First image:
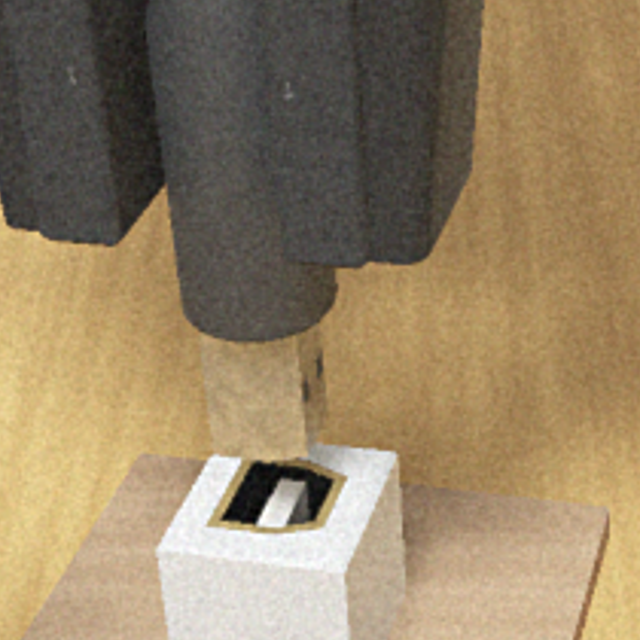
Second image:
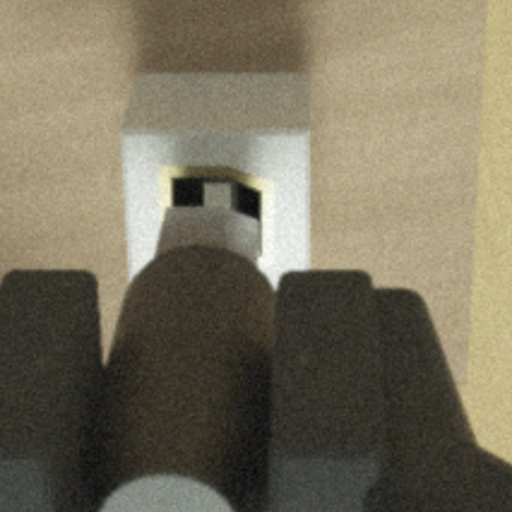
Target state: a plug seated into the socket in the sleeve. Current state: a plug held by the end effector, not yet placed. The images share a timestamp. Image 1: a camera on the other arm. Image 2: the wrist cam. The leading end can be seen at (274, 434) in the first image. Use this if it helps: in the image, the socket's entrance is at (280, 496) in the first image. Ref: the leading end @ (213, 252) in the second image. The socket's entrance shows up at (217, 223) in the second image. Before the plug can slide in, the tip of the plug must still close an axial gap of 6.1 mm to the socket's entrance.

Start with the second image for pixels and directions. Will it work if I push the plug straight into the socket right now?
Yes. It's lined up and straight, so push it straight in.
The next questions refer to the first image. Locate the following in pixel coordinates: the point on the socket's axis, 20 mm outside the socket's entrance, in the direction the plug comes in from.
(260, 282)
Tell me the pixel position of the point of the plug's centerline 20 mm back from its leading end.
(250, 211)
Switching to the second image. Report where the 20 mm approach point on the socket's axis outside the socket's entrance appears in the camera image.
(203, 329)
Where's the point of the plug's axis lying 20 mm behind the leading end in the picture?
(195, 366)
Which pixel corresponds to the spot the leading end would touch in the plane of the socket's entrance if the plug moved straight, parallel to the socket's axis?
(217, 223)
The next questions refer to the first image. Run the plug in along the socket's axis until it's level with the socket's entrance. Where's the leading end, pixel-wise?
(280, 495)
